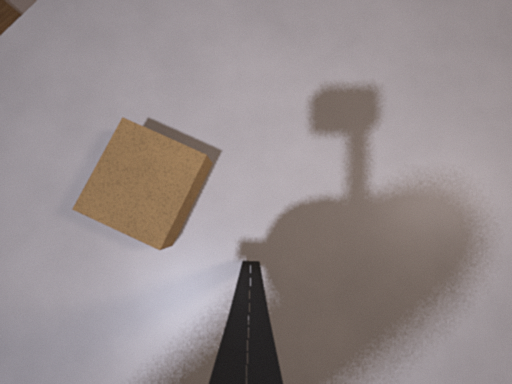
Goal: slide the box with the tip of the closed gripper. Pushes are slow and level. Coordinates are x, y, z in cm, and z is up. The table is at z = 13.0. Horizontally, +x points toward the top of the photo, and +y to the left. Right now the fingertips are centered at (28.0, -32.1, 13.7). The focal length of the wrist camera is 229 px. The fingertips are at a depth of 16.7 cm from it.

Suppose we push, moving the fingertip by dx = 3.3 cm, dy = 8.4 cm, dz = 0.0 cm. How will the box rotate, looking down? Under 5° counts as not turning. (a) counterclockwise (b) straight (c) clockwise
c

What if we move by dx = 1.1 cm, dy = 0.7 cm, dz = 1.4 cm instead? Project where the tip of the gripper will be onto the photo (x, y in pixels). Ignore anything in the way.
(239, 251)

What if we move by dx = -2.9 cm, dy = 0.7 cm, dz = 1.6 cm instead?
(240, 315)

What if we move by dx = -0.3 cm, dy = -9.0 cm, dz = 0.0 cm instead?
(373, 268)
